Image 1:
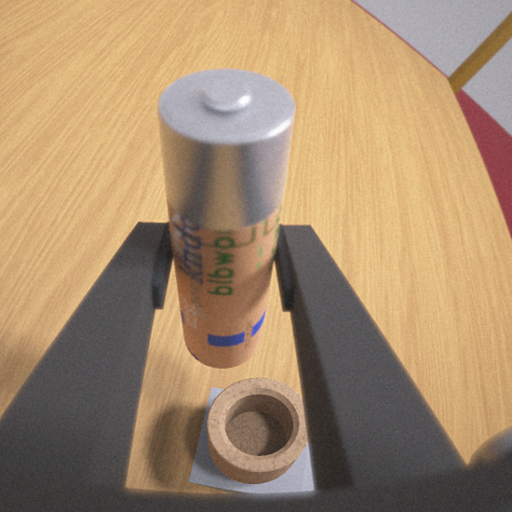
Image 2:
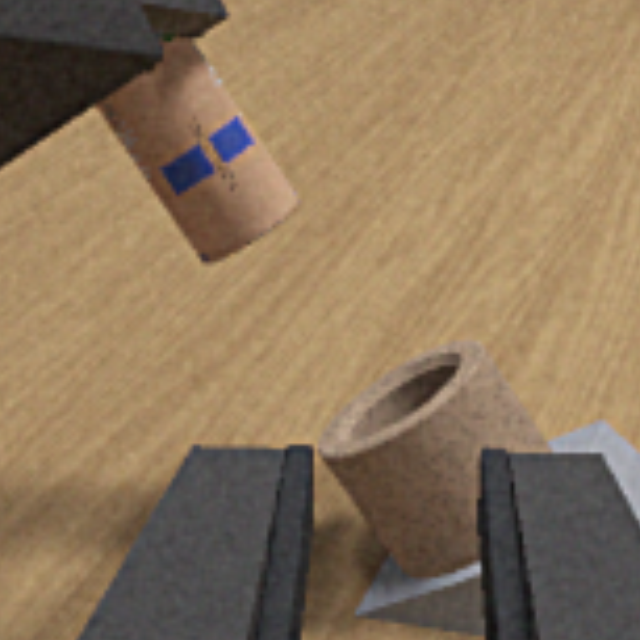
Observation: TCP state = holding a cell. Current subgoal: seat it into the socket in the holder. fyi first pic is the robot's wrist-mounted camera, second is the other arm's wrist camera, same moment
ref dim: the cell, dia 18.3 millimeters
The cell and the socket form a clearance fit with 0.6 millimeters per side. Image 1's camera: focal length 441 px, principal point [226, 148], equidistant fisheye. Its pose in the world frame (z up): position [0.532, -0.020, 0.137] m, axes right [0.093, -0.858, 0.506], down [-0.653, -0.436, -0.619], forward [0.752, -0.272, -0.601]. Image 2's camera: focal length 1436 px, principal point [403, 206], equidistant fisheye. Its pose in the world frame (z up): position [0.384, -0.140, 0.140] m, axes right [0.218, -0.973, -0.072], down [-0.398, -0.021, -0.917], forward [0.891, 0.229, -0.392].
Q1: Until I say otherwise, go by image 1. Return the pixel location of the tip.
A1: [222, 334]
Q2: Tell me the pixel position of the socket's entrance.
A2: [259, 423]
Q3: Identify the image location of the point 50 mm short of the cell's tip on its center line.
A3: [225, 182]
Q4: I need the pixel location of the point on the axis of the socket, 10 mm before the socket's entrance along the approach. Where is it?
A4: [262, 412]
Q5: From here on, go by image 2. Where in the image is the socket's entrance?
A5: [398, 396]
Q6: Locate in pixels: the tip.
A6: [252, 233]
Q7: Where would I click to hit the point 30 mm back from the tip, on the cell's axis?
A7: [146, 75]
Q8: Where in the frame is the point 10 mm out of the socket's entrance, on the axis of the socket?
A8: [362, 342]
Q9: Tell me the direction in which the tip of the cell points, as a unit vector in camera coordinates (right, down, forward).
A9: [0.54, 0.82, 0.19]
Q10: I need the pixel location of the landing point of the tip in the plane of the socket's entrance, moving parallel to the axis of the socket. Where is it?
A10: [358, 388]
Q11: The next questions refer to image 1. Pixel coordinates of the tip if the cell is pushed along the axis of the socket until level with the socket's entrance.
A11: [221, 381]
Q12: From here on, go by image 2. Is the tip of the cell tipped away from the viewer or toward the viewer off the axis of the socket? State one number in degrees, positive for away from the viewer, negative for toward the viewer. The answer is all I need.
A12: 0.6
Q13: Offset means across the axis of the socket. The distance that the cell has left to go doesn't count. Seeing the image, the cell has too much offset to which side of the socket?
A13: The left
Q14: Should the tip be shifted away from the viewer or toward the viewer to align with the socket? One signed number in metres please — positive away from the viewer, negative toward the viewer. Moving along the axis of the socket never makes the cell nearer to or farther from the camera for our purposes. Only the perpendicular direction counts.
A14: -0.017
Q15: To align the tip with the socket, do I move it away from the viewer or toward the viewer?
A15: toward
